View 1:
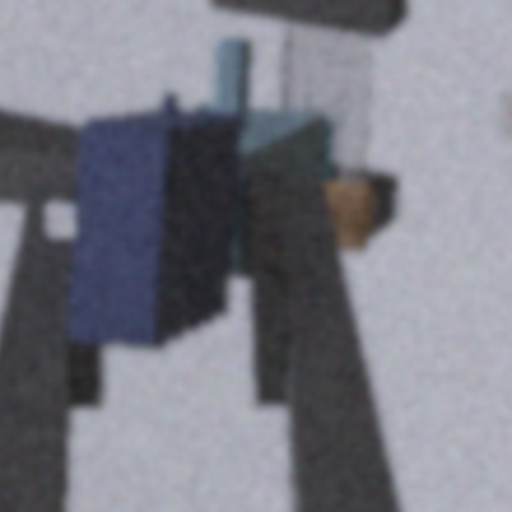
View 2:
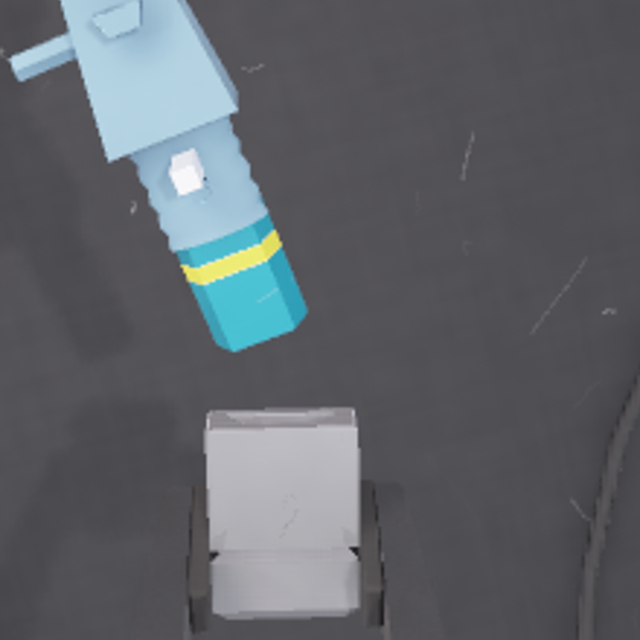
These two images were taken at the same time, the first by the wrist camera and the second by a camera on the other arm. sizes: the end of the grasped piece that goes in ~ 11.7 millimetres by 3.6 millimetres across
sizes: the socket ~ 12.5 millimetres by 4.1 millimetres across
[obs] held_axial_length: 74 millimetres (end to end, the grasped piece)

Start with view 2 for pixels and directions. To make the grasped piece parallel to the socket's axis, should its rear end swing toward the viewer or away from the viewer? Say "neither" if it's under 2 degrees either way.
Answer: away

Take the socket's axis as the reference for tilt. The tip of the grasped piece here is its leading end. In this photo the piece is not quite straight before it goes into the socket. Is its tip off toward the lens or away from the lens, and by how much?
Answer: Away from the lens, 9.1°

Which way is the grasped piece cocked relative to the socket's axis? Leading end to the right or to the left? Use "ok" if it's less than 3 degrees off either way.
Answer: right

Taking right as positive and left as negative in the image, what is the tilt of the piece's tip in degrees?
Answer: 19.5°

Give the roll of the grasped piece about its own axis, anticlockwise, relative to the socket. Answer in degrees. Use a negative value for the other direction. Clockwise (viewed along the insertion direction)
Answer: 0.2

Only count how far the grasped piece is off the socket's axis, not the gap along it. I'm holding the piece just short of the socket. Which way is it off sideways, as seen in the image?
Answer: Left.

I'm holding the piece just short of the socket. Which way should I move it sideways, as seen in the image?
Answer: Right.
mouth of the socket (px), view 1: (321, 151)
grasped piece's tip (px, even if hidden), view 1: (314, 174)
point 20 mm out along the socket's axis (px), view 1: (311, 231)
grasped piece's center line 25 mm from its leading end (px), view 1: (262, 191)
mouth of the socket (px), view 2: (281, 418)
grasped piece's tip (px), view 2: (263, 335)
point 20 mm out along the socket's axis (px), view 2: (276, 254)
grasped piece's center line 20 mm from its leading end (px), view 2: (199, 184)
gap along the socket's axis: 10.3 mm
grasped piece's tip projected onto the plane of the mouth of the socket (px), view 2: (266, 419)
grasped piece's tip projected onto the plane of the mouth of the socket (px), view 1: (319, 135)
